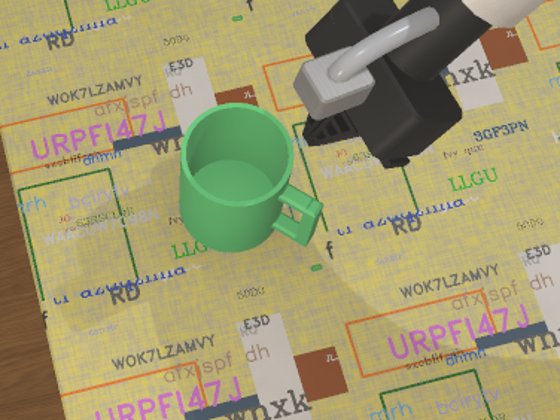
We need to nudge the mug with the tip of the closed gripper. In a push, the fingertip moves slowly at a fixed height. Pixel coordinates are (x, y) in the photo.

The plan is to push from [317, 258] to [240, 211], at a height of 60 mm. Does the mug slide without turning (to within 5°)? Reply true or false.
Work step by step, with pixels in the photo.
In the photo, it goes mostly left.
The center of mass is at [240, 188]. Projected to the push's height, it's at [242, 177].
The push's line passes below the center of mass.
Pushing left, below the center of mass, turns it clockwise.
Answer: false
